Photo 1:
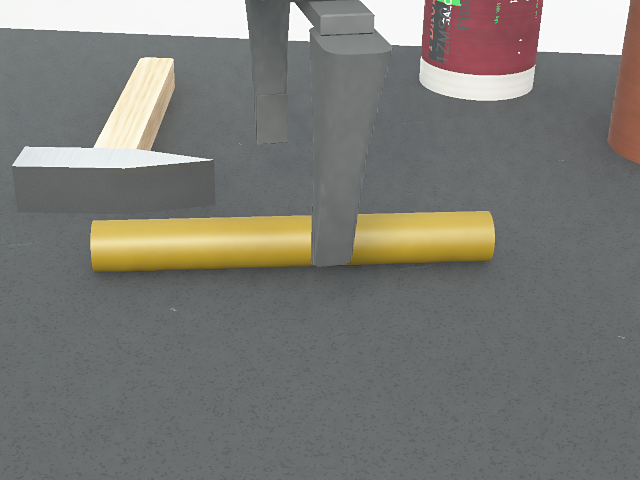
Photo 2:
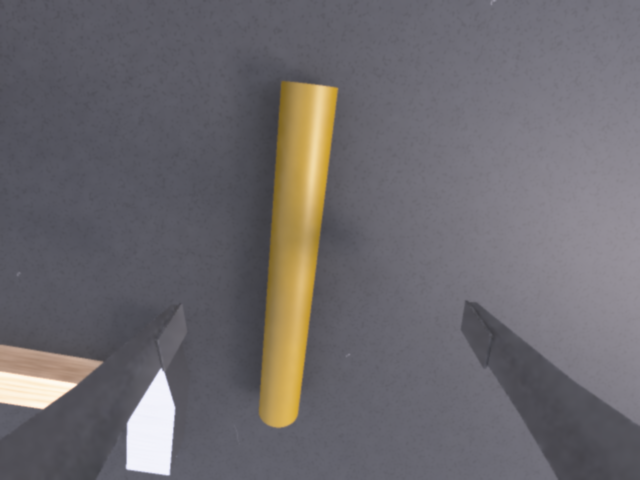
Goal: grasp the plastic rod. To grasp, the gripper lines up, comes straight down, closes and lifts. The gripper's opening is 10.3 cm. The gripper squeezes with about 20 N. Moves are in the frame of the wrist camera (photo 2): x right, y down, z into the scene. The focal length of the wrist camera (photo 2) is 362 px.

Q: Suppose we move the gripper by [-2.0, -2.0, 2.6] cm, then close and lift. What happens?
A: It's held firmly, and lifts cleanly.

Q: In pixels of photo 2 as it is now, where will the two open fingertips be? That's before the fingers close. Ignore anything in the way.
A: [162, 260] and [395, 258]
